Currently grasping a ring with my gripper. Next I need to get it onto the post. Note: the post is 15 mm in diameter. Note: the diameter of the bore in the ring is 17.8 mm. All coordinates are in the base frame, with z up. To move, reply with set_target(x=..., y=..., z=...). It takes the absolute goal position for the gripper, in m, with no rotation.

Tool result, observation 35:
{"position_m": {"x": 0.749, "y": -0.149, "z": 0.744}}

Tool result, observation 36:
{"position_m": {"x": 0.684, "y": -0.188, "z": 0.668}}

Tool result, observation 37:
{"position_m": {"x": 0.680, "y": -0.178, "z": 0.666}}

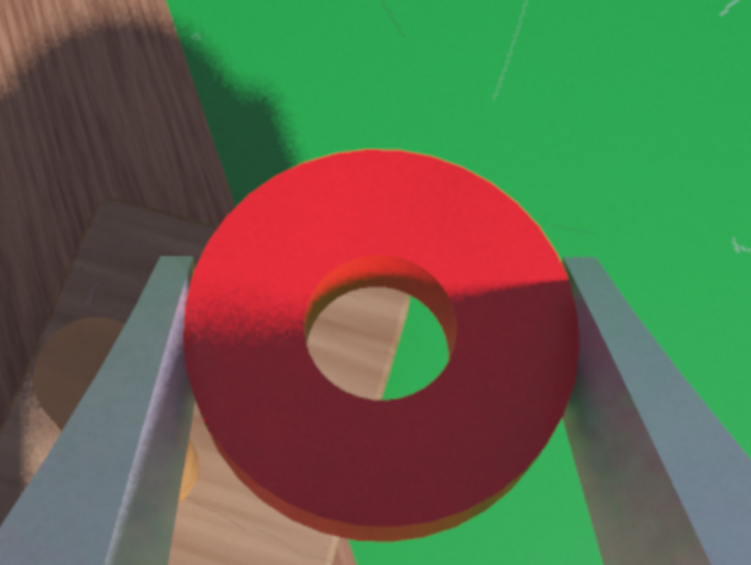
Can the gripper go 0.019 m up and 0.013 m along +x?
set_target(x=0.693, y=-0.178, z=0.685)
